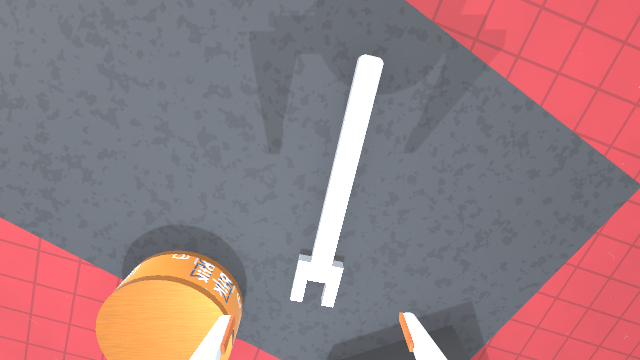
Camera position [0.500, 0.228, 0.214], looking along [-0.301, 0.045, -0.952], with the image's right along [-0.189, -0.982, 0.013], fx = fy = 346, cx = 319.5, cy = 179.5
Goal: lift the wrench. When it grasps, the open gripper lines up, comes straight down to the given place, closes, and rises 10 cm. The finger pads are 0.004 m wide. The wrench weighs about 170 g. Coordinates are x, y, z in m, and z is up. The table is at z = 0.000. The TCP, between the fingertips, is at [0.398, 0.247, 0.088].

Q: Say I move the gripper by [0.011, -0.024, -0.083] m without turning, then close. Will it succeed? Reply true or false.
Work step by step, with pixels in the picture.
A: Open fingertips: [293, 210] and [403, 209]
Their height above the table: 0.005 m
Way in: clear.
The fingers overlap it by 0.003 m from their tips.
Width at the pads: 0.014 m
Once gripped, the pads press on it about 10° from head-on.
Weight: about 170 g
Center of mass: [335, 202], 0.005 m horizontally from the middle of where it's gripped
The pads can hold that.
Answer: true

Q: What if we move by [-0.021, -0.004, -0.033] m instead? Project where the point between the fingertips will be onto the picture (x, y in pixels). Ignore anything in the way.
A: [331, 305]
